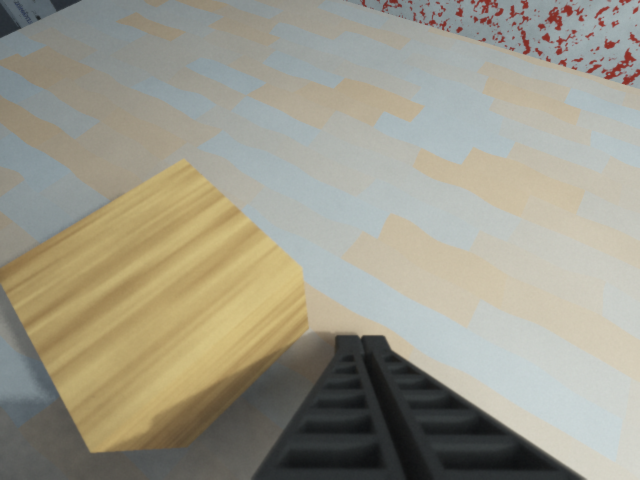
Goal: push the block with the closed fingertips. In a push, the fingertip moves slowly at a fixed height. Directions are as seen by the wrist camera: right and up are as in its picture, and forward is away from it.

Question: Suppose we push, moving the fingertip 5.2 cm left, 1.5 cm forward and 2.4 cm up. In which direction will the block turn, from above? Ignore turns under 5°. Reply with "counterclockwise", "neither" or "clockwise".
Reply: counterclockwise
